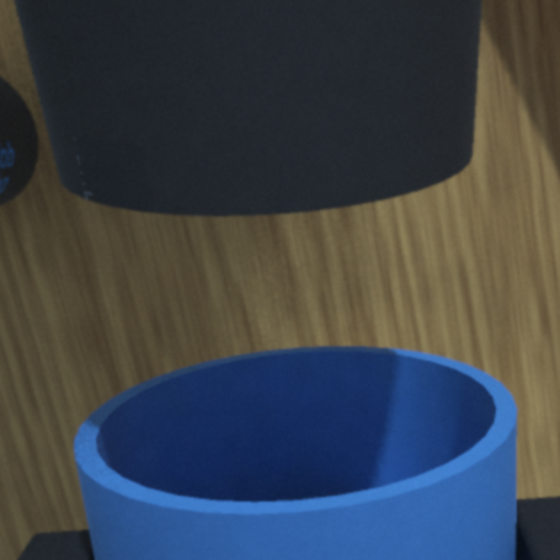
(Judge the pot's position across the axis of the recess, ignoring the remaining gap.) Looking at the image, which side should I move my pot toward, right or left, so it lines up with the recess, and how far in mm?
Right, 0.6 mm

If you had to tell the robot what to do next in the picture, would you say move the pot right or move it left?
I'd say move it right.

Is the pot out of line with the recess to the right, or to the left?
left

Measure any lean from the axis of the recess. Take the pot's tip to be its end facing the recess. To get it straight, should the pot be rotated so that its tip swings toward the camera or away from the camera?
Toward the camera

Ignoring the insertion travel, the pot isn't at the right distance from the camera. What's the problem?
It's too close to the camera.

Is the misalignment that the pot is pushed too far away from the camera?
No

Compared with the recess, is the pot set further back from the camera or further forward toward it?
Further forward
